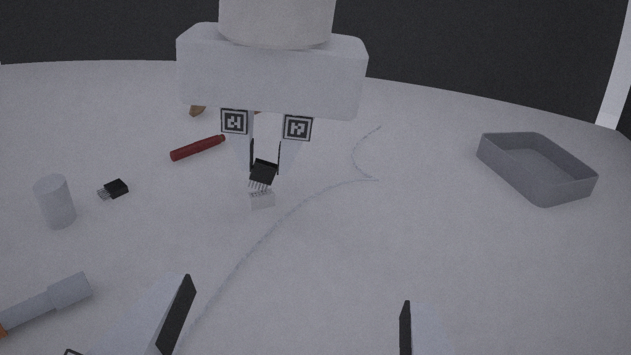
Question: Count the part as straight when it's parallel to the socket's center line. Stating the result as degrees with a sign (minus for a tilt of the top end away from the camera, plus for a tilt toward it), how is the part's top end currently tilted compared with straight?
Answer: +5.5°

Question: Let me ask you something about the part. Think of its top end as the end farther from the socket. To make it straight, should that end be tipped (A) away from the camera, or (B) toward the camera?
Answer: A

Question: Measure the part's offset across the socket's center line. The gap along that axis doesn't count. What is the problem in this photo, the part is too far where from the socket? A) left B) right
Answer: A

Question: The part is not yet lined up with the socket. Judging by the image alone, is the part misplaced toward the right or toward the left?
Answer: Toward the left

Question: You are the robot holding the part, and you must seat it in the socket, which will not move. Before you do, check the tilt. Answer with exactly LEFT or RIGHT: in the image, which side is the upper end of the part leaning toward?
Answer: RIGHT

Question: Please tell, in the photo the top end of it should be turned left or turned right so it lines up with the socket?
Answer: left

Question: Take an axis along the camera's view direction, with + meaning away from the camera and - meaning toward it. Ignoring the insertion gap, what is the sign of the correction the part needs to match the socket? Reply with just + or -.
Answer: -

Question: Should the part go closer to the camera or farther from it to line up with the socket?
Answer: Closer

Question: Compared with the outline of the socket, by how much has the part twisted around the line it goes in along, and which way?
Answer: Clockwise, 23.1°.
